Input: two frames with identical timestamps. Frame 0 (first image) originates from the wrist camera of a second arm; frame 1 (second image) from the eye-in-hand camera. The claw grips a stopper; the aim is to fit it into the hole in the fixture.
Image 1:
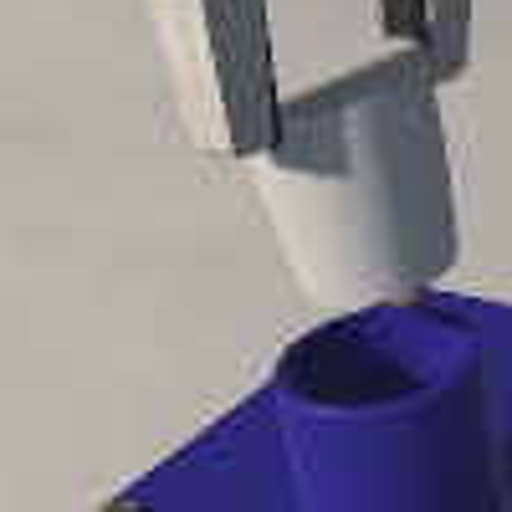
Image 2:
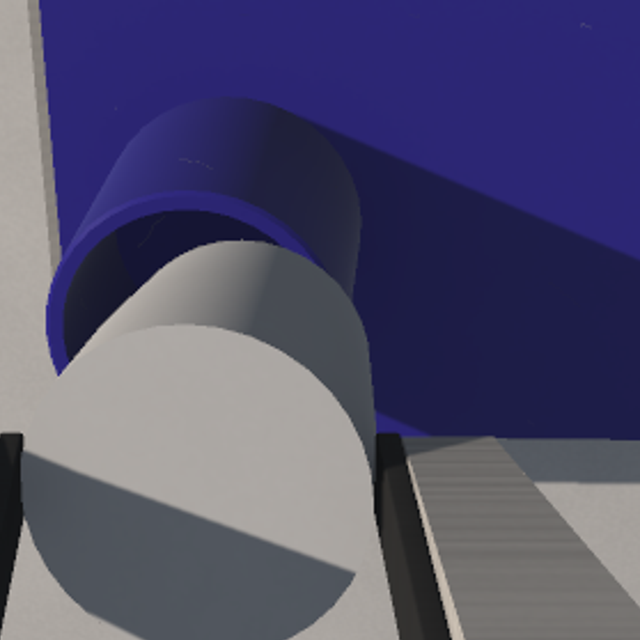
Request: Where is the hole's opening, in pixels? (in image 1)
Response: (376, 355)
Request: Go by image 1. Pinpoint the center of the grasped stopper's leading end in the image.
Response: (379, 267)
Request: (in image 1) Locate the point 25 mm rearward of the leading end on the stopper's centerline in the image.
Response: (332, 91)
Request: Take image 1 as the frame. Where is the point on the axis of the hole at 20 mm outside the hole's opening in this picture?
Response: (349, 219)
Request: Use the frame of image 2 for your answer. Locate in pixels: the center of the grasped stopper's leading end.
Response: (245, 359)
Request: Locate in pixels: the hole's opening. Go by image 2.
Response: (192, 334)
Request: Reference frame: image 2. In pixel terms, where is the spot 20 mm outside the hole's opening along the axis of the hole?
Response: (158, 435)
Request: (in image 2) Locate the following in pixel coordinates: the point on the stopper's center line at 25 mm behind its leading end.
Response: (198, 482)
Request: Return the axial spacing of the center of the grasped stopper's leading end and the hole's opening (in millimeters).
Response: 9.7 mm
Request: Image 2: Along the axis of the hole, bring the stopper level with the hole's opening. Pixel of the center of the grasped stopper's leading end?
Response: (257, 313)
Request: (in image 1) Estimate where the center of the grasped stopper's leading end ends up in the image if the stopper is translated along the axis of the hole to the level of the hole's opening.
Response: (392, 331)
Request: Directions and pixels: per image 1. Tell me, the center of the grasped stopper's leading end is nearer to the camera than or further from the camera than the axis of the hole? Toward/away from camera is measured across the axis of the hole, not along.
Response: Further
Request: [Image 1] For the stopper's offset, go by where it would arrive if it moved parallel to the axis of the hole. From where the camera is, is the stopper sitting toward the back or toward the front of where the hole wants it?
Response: back
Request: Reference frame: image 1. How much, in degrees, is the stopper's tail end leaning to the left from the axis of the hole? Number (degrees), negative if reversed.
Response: 4
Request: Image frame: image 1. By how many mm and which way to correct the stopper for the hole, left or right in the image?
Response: 2.6 mm left
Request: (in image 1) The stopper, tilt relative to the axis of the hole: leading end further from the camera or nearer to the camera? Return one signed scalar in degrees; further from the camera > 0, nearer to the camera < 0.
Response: -2
